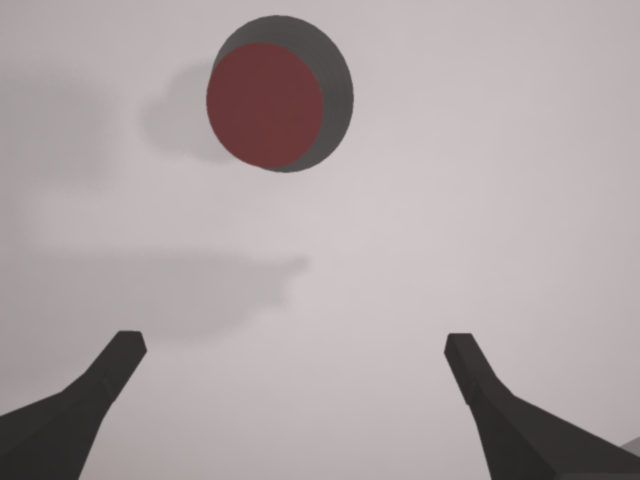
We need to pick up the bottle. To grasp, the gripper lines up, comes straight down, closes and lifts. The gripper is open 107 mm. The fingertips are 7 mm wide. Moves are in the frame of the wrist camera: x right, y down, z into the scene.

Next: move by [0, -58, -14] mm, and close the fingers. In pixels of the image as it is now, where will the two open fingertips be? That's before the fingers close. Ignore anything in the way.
[120, 171] and [460, 172]

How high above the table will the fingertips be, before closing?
101 mm

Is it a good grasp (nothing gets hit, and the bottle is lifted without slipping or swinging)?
No
